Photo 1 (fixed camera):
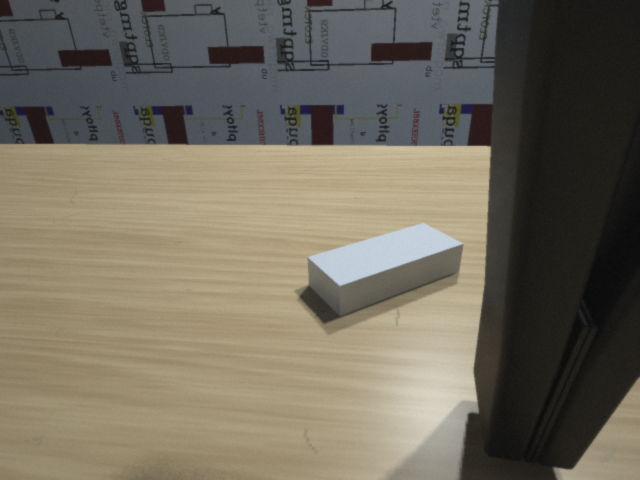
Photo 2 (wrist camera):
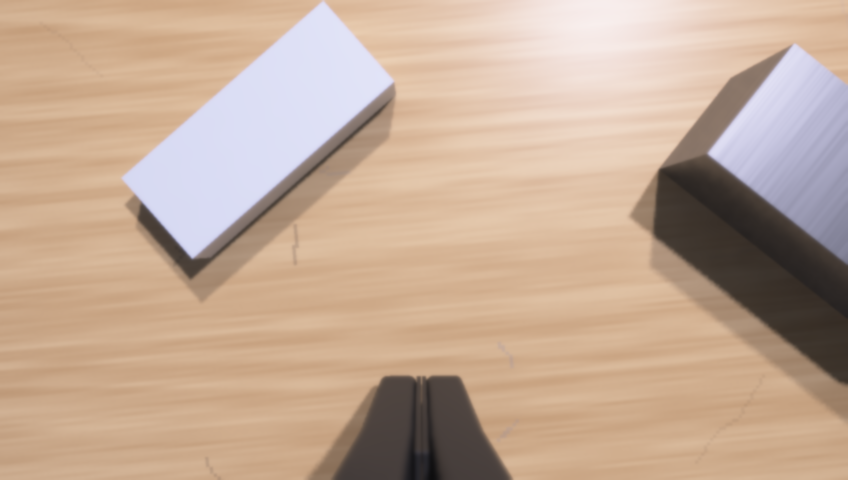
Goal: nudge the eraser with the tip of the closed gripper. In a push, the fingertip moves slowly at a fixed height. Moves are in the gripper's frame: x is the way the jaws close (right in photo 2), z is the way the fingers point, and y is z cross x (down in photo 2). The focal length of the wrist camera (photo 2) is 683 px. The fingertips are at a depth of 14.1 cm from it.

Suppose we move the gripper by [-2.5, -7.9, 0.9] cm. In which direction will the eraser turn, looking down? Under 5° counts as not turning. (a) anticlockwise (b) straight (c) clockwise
a

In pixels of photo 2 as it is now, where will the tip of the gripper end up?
[300, 43]

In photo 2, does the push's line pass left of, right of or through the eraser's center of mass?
Right of it

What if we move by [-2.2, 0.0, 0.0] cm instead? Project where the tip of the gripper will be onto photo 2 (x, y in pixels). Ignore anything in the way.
[313, 429]

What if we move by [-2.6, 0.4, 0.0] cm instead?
[296, 447]

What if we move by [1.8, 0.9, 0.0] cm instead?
[509, 468]

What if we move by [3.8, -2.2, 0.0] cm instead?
[609, 321]
